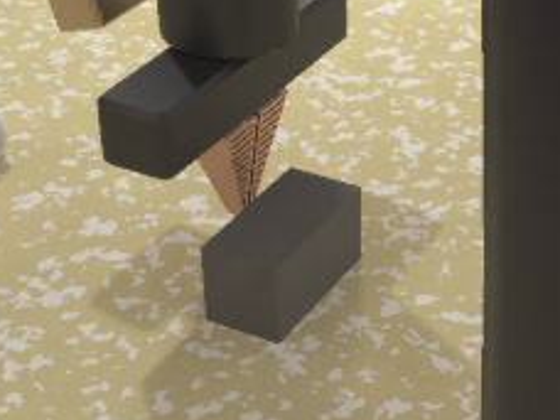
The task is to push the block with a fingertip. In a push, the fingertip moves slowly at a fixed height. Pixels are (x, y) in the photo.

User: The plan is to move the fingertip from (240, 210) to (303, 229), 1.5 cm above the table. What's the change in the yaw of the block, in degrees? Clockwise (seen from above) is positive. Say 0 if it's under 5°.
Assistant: 23
